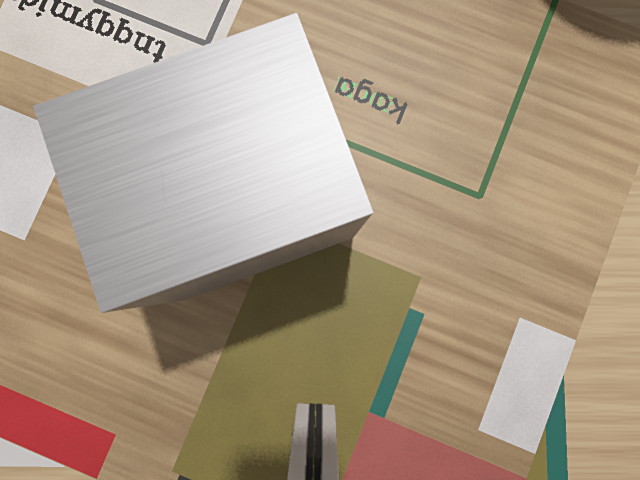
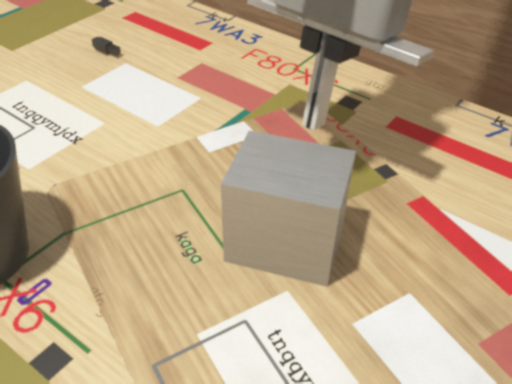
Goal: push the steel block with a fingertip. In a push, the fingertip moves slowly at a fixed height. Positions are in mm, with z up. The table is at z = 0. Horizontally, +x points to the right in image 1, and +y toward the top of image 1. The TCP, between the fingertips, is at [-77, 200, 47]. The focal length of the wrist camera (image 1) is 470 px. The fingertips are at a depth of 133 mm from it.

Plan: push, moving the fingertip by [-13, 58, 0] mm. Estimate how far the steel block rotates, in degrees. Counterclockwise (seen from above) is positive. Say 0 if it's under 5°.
11

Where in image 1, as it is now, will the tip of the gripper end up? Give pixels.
[269, 224]

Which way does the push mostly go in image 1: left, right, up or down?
up
